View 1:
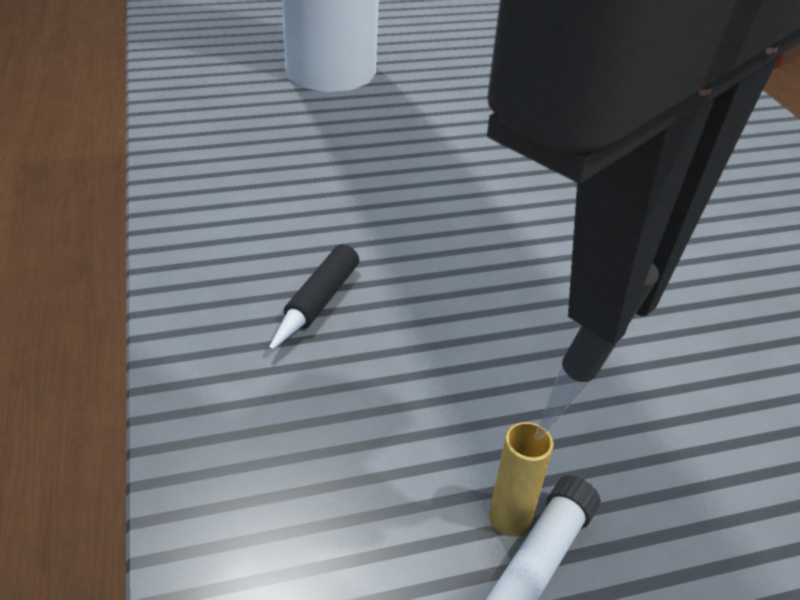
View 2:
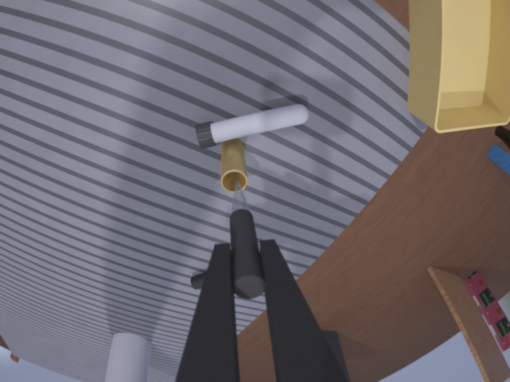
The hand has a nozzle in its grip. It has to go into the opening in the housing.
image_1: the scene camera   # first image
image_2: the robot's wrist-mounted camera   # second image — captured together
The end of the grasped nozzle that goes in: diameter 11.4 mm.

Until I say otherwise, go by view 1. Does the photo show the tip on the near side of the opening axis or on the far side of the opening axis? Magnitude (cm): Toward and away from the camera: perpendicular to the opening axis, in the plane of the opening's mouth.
Near side, 0.4 cm
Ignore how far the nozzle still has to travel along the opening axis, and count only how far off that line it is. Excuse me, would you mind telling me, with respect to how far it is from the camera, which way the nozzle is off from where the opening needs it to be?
Too near the camera
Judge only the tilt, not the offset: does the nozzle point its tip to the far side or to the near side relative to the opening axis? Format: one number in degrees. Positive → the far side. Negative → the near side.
+5.6
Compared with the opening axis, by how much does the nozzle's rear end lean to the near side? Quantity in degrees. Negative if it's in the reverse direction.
+5.6
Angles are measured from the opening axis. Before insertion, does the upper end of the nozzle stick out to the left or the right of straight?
right
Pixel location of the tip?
(536, 438)
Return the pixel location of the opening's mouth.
(529, 440)
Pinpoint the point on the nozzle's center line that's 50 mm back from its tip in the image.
(579, 367)
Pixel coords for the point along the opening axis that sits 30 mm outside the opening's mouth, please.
(541, 391)
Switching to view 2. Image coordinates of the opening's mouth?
(234, 181)
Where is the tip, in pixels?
(237, 182)
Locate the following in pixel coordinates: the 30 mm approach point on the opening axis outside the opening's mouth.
(235, 208)
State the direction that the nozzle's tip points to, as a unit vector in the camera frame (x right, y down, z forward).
[-0.10, -0.42, 0.90]
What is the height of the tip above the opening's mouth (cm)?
0.7 cm
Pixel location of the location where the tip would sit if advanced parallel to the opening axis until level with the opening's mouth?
(237, 176)
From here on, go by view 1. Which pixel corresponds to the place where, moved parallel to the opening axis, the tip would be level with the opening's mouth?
(533, 449)
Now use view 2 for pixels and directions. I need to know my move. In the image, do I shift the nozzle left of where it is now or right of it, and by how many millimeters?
Left of it, 2 mm
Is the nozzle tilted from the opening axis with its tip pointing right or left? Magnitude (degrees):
Left, 0.7°
